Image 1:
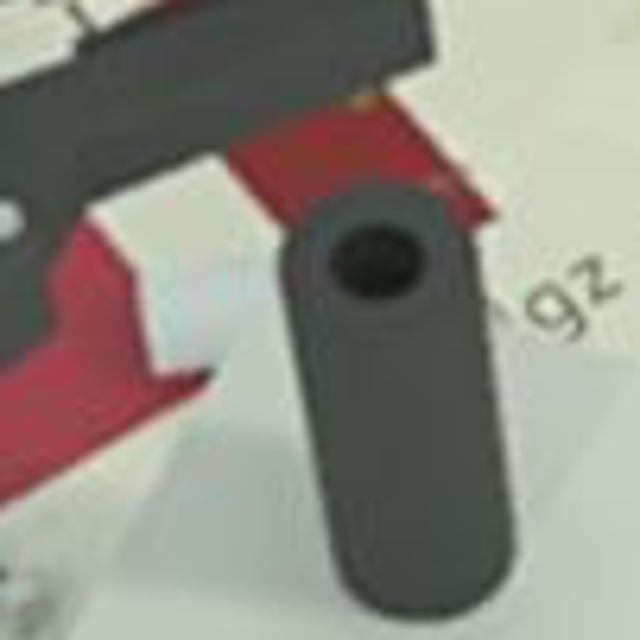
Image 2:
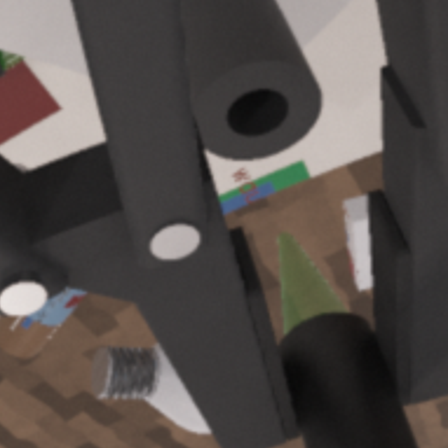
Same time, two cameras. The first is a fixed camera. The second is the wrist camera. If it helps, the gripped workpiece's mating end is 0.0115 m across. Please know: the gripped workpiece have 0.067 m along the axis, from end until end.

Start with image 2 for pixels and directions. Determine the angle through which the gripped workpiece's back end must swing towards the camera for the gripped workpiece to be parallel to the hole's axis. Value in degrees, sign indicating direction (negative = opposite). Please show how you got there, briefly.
If it were straight, the gripped workpiece would be seen about 48° from end-on
It's seen about 48° from end-on
Its back end leans 48 - 48 = 0°
Answer: 0
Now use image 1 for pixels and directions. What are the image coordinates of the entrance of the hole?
(378, 262)
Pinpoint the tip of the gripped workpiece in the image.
(358, 100)
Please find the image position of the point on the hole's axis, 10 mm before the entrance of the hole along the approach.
(369, 211)
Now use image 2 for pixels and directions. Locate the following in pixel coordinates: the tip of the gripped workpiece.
(284, 236)
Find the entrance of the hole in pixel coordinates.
(257, 113)
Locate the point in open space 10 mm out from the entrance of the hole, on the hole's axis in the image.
(270, 143)
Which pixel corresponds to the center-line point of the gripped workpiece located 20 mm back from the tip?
(317, 326)
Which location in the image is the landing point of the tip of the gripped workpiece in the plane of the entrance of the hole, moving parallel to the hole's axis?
(240, 117)
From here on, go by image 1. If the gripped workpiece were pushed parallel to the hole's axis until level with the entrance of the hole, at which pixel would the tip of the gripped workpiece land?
(388, 282)
